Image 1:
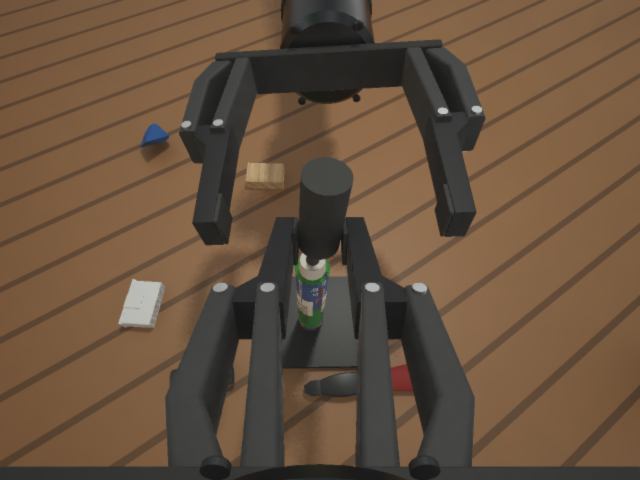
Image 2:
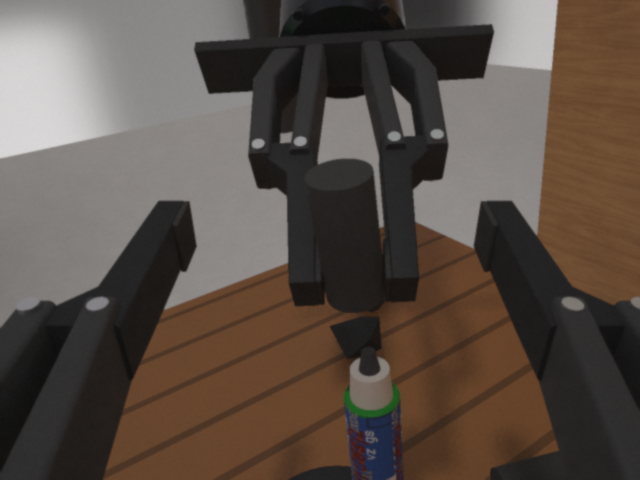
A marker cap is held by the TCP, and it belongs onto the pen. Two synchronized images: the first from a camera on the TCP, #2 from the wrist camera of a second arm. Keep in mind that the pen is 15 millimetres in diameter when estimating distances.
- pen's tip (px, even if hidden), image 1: (312, 253)
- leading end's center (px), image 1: (318, 242)
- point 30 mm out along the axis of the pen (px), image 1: (313, 224)
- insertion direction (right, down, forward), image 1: [-0.03, 0.46, 0.89]
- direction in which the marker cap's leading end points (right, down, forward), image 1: [-0.07, 0.57, 0.82]
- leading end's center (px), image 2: (356, 293)
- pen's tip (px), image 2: (368, 350)
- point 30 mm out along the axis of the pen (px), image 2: (362, 273)
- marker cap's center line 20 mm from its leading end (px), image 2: (348, 242)
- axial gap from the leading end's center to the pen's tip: 0.020 m
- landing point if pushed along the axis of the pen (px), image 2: (360, 344)
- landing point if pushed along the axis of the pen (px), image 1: (317, 260)
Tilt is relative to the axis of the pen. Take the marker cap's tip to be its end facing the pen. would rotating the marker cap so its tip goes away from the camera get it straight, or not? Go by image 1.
yes
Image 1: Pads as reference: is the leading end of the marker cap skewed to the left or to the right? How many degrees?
4.2° left
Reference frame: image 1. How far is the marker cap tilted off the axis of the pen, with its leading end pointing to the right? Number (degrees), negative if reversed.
-2.2
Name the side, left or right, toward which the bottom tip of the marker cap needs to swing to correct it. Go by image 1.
right
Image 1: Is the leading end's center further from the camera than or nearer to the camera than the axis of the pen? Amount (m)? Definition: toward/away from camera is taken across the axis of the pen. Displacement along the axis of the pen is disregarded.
0.004 m nearer
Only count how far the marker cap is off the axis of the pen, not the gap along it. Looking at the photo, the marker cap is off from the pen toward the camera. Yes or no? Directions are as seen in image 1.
Yes
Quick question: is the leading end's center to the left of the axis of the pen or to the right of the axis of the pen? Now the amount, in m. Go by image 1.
0.003 m right
